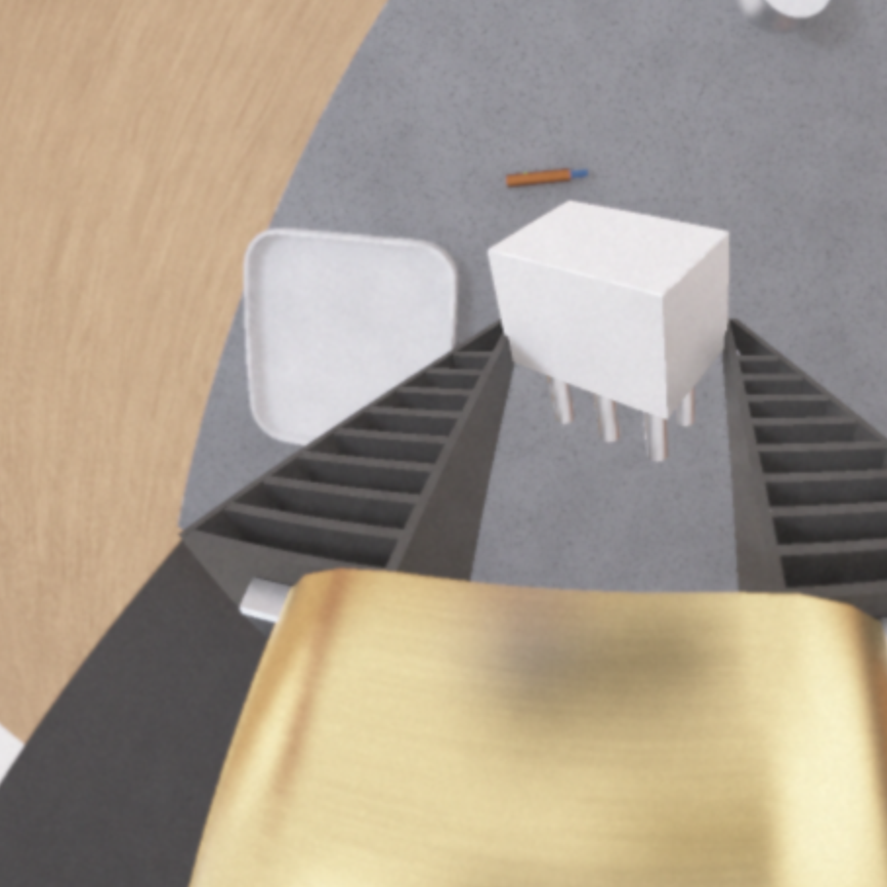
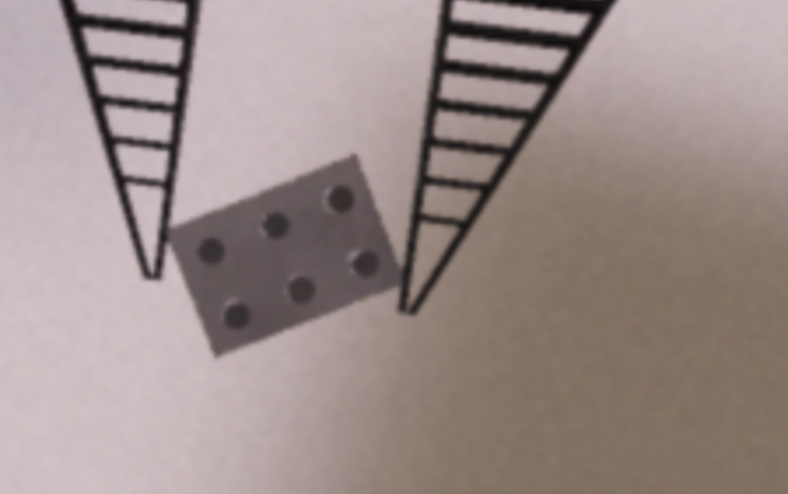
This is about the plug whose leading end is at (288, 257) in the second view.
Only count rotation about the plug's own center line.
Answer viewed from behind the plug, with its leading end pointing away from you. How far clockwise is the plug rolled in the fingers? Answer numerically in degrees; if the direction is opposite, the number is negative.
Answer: 29
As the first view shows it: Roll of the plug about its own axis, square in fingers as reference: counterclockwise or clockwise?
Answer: Clockwise
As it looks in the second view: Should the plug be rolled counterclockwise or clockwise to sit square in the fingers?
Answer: Clockwise
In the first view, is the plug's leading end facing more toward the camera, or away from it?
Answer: Away
